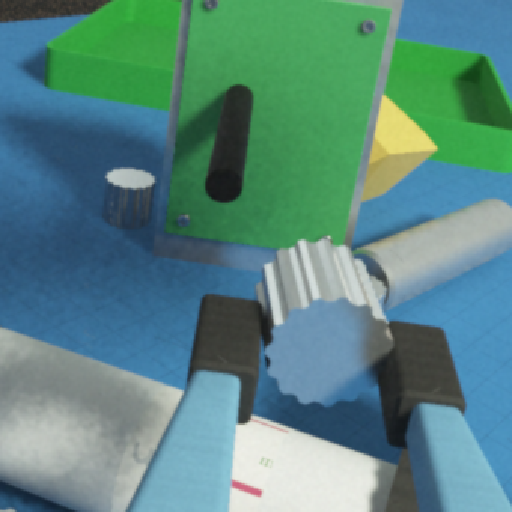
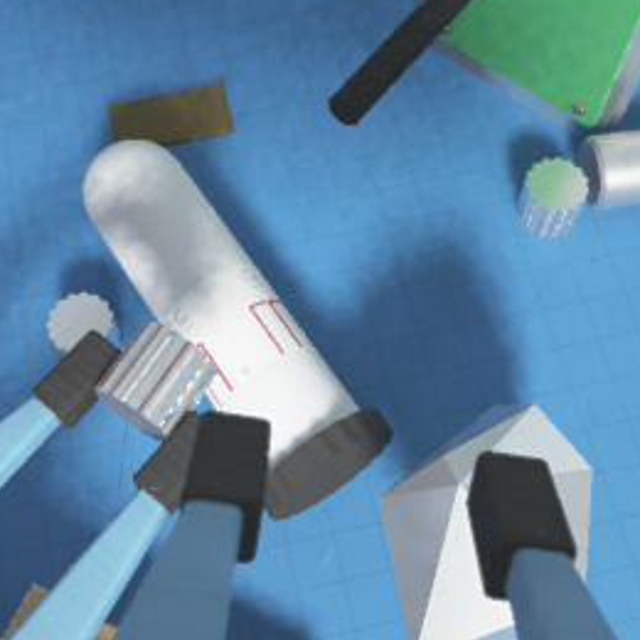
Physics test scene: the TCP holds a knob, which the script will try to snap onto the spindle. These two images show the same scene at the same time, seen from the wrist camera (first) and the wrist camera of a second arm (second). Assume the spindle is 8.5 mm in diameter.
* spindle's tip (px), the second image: x=340, y=113
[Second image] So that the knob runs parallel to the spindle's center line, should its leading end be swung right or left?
right
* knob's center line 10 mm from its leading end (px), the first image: x=323, y=329
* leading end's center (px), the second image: x=181, y=348
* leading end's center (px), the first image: x=312, y=290
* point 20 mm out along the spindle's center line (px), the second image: x=284, y=174
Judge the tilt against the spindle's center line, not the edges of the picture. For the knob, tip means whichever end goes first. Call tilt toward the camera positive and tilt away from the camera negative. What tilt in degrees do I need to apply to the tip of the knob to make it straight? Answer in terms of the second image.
+2.6°
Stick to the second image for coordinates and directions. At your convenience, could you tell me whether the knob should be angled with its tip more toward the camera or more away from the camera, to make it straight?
Toward
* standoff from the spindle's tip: 67.8 mm
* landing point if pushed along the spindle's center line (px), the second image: x=402, y=106
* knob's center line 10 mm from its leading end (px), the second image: x=148, y=393
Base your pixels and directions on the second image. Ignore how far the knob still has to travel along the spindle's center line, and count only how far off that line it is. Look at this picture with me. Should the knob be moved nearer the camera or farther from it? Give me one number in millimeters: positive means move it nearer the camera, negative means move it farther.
-21.0 mm
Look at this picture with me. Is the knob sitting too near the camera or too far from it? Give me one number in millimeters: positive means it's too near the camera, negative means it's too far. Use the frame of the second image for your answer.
+21.0 mm
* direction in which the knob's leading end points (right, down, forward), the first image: [-0.08, -0.37, 0.92]
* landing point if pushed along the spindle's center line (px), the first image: x=305, y=128
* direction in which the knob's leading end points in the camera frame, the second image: [0.53, -0.75, 0.38]
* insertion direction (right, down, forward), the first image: [0.04, -0.36, 0.93]
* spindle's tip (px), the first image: x=223, y=187
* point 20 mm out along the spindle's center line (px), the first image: x=216, y=227
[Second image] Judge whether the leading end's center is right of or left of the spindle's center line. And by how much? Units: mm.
right, 8.6 mm
